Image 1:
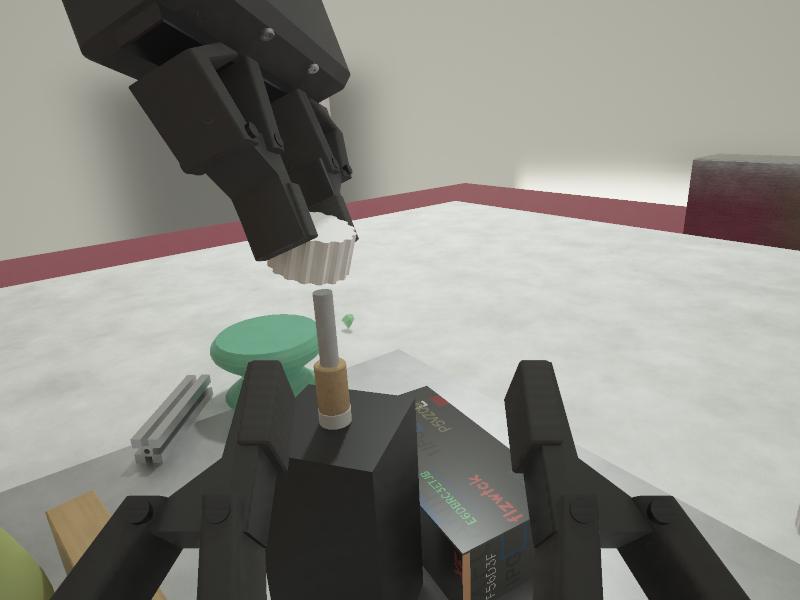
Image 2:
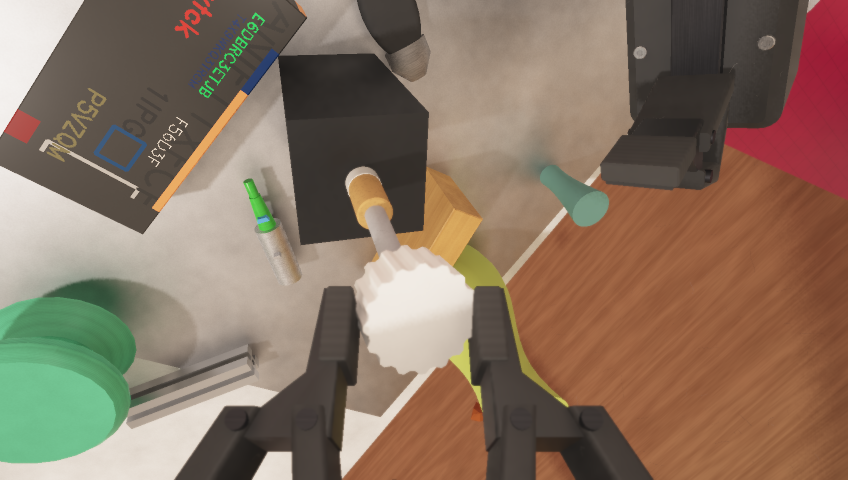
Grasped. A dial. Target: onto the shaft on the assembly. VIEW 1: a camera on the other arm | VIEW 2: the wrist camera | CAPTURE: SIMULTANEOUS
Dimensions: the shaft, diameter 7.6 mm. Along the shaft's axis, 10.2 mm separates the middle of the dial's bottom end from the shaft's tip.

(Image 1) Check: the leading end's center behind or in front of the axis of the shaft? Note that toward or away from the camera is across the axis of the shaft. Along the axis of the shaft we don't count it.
Behind
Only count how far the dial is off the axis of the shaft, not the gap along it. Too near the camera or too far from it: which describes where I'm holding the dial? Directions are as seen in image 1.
Too far from it.
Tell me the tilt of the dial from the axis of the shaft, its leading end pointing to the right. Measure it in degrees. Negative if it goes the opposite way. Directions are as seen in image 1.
-13
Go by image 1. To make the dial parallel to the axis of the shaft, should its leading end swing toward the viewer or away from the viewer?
Toward
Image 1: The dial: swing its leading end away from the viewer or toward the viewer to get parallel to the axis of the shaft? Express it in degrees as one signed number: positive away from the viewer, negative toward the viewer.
-10
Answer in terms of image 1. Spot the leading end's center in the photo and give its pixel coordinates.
(308, 266)
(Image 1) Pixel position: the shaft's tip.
(322, 292)
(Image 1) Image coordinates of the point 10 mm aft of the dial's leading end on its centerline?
(312, 241)
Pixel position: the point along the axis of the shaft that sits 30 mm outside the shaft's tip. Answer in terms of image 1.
(314, 213)
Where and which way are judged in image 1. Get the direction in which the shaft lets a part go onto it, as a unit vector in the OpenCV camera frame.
[0.05, 0.94, 0.34]
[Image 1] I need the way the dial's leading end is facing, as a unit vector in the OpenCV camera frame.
[-0.21, 0.87, 0.44]
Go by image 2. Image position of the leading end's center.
(404, 296)
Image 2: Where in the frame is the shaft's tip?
(394, 263)
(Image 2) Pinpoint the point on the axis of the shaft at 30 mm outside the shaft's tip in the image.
(422, 333)
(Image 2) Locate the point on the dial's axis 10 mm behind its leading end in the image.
(415, 310)
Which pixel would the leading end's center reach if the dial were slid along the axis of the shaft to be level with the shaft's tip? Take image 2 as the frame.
(396, 275)
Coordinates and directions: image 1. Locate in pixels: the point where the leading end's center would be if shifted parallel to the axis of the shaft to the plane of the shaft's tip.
(311, 292)
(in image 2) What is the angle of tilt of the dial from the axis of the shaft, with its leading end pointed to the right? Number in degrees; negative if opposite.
-7
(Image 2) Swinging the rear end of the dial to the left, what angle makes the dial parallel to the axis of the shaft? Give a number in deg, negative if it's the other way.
7
